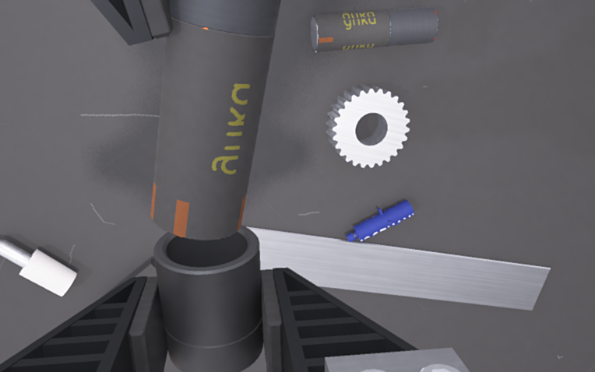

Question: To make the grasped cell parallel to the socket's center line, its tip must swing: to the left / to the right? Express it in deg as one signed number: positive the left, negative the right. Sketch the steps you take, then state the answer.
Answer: Tip at (196, 219)
30 mm back along its center line: (222, 21)
If it were straight, that would be at (175, 18)
The difference has a component of 46.4 px to the right
At about 7.59 px/mm, that's 46.4 / 7.59 = 6.1 mm
Its rear end leans asin(6.1 / 30) = 12° that way, so its tip points to the left
=> -12

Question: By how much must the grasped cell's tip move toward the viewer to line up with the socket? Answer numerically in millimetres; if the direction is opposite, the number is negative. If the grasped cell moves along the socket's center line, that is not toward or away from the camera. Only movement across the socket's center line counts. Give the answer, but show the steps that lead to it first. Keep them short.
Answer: Tip at (196, 219), socket at (206, 243)
Gap along the axis ≈ 9.1 mm
Pushed straight in, it lands at (201, 267)
Its miss has a component of 23.2 px toward the viewer
Scale that way ≈ 2.95 px/mm
Offset = 23.2 / 2.95 = 7.9 mm
=> -7.9
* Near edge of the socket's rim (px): (209, 265)
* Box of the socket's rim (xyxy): [165, 224, 247, 265]
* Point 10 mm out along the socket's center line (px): (202, 193)
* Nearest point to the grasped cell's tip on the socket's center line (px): (202, 197)
